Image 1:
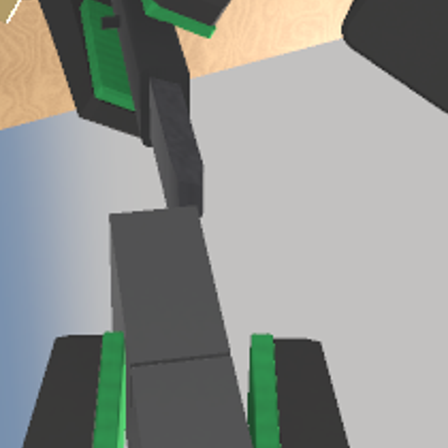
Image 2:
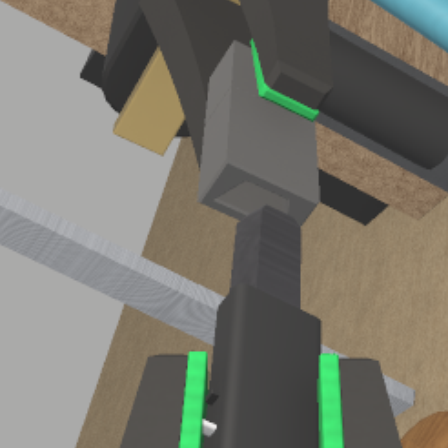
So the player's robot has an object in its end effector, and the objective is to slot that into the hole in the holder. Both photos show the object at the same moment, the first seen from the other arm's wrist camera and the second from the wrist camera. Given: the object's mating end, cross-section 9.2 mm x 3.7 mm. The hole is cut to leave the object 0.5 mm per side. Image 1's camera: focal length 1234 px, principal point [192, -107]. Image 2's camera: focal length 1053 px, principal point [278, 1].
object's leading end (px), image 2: [275, 217]
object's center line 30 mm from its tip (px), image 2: [265, 400]
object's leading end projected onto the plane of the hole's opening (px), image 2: [275, 176]
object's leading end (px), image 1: [190, 202]
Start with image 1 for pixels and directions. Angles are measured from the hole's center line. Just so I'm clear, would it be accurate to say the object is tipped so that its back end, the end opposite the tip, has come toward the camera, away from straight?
No
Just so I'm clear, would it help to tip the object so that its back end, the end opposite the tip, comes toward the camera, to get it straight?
Yes
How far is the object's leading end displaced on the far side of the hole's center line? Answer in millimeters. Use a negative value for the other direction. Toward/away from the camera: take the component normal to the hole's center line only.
1
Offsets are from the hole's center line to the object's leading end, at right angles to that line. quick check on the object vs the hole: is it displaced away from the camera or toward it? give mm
away from the camera, 1 mm
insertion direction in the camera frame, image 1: [0.15, 0.46, -0.87]
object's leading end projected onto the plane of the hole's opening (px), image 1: [203, 261]
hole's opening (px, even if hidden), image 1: [152, 263]
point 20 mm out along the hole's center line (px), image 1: [130, 139]
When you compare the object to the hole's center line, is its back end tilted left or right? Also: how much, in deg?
left, 1 deg
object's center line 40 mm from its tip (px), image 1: [140, 12]
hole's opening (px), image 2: [258, 203]
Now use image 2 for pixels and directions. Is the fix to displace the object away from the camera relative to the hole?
Yes
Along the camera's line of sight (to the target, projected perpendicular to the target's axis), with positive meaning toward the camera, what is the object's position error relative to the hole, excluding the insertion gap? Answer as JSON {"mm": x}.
{"mm": 5}
